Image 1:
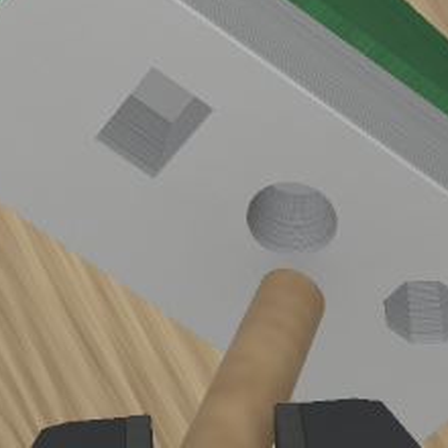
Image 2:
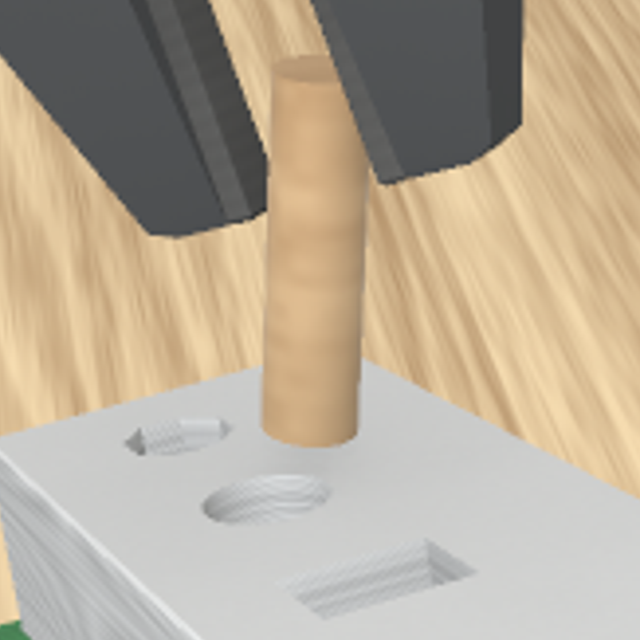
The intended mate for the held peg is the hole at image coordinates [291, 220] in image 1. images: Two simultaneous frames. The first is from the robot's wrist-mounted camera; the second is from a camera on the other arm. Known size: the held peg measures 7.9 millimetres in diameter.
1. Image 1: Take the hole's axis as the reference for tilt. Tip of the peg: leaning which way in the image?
Right

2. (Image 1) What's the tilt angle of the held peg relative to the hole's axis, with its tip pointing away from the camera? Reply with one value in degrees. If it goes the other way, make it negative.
-1

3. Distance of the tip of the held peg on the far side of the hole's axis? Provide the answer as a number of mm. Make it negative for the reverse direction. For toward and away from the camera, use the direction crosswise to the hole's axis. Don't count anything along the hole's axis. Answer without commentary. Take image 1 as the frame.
+8.4

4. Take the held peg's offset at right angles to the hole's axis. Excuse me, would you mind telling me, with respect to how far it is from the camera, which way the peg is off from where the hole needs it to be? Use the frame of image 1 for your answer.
Too far from the camera
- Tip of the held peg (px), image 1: (291, 297)
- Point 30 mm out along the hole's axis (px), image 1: (270, 438)
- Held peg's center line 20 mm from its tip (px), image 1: (232, 434)
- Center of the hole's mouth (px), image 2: (266, 499)
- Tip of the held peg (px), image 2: (309, 426)
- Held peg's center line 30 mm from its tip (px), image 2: (321, 76)
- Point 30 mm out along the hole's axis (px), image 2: (198, 133)
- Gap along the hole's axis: 2.9 mm
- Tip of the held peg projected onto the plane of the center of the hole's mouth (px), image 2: (315, 459)
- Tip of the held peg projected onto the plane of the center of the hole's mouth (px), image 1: (293, 280)

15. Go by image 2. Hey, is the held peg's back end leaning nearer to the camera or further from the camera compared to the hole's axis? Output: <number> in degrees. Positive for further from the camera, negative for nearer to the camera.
-7

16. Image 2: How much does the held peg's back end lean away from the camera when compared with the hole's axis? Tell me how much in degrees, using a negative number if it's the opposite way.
-7
